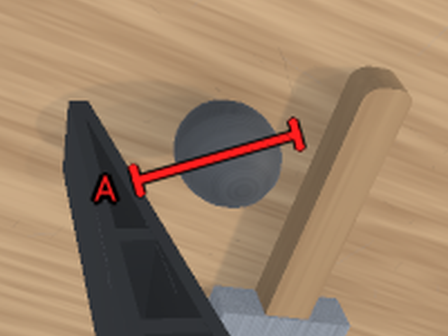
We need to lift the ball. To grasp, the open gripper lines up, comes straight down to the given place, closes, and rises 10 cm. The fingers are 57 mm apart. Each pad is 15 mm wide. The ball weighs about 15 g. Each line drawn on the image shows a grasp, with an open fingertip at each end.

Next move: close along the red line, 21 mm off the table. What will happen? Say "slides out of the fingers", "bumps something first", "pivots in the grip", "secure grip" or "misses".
secure grip
